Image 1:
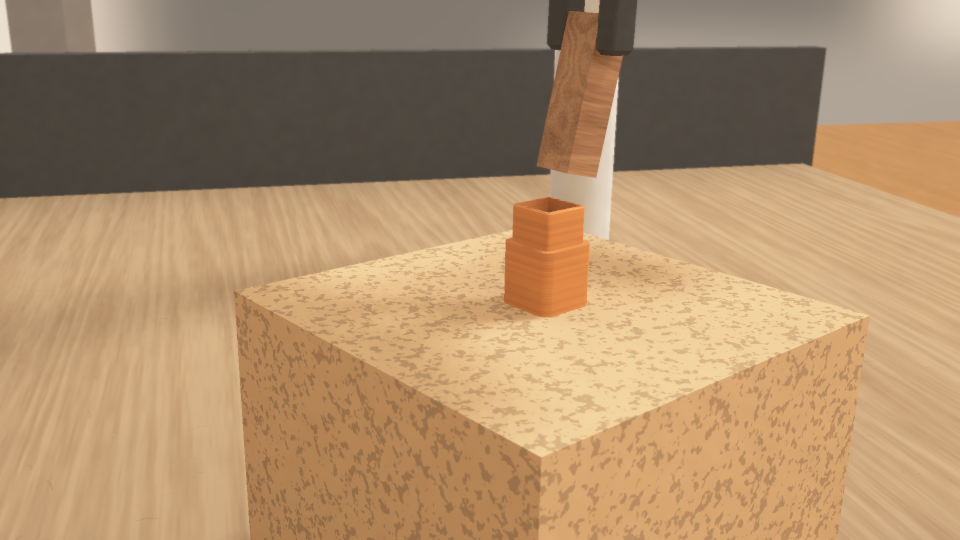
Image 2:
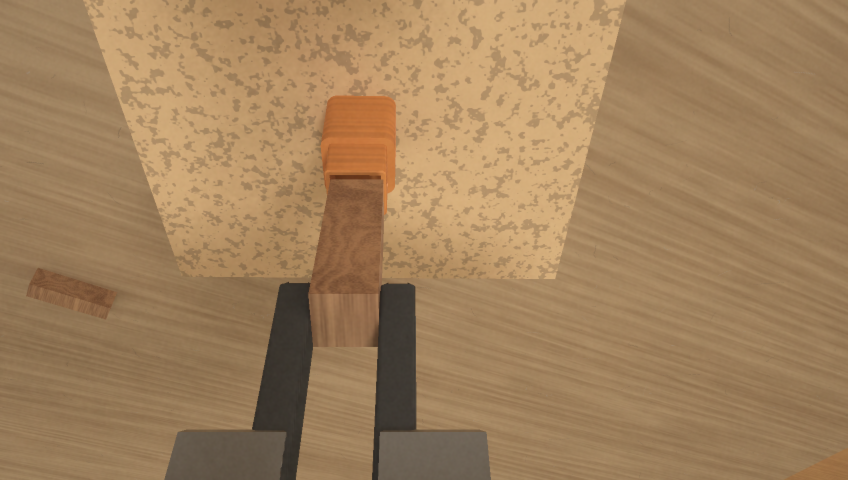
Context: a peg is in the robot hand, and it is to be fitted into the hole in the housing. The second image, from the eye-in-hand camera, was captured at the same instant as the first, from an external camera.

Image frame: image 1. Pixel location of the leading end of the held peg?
(566, 171)

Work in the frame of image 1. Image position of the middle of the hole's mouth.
(548, 204)

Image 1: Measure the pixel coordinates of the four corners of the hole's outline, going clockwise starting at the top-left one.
(517, 203), (549, 197), (580, 205), (548, 212)

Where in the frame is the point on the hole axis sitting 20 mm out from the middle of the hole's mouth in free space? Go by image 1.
(551, 136)

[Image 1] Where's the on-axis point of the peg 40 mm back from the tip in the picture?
(595, 33)

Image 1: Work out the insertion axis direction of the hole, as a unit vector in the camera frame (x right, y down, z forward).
[-0.02, 0.95, 0.30]

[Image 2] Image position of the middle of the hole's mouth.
(356, 194)

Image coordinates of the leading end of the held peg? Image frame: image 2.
(357, 202)

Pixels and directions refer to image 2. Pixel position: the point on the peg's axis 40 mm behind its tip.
(346, 305)

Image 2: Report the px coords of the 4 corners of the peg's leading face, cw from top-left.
(330, 179), (383, 179), (384, 224), (333, 224)

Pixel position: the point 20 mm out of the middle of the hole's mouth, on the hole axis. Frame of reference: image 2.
(351, 250)

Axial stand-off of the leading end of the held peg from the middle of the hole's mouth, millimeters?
9.2 mm

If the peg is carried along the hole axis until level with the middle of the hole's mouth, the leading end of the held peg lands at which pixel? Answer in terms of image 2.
(359, 177)

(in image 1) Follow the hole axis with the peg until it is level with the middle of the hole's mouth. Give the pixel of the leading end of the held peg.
(565, 202)

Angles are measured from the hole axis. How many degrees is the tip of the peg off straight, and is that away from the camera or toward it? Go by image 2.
13°, away from the camera

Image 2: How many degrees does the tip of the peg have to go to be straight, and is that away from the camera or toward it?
13°, toward the camera

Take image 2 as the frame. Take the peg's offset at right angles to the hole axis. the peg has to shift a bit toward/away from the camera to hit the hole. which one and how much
away, 5.6 mm

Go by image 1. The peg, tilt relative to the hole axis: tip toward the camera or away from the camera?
Toward

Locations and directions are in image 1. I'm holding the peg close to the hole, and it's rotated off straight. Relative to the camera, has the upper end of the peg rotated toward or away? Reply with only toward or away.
away
